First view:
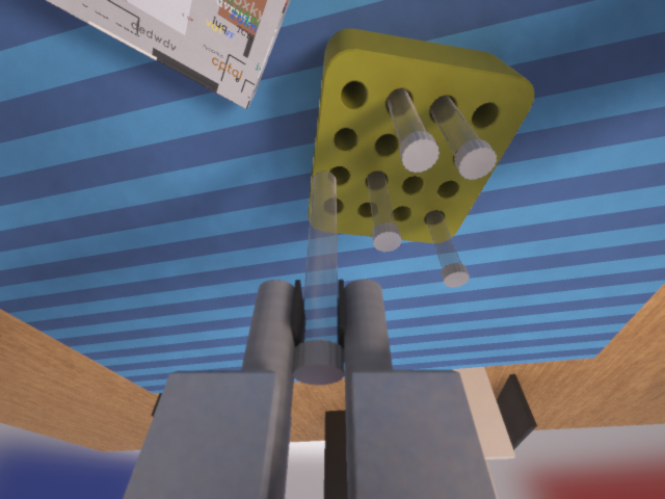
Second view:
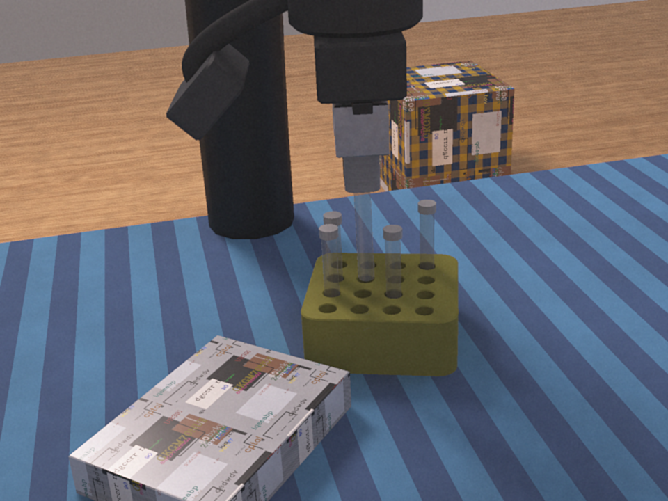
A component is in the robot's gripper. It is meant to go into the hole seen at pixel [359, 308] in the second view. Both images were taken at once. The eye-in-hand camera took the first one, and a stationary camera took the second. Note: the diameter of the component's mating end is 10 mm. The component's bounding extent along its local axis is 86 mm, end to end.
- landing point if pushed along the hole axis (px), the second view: (367, 316)
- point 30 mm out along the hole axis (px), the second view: (358, 267)
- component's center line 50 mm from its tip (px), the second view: (362, 204)
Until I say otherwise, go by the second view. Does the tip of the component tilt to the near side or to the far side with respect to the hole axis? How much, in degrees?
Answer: near side, 0.1°
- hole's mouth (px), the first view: (345, 140)
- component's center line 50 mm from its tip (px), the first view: (321, 264)
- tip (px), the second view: (366, 277)
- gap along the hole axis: 28 mm
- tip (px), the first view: (324, 179)
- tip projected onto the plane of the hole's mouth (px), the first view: (325, 148)
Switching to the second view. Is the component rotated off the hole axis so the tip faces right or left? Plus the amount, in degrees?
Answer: right, 0.8°
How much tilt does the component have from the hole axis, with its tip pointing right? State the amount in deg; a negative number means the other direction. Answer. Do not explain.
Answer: 0.8
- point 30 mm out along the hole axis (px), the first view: (347, 173)
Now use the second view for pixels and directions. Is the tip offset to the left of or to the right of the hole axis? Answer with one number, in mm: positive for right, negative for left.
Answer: 5
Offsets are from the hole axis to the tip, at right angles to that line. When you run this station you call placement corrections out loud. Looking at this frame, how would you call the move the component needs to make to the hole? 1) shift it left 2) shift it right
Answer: 1
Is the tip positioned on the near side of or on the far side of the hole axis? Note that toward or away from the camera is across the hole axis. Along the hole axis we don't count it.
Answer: near side
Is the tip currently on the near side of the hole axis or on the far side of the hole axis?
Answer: near side
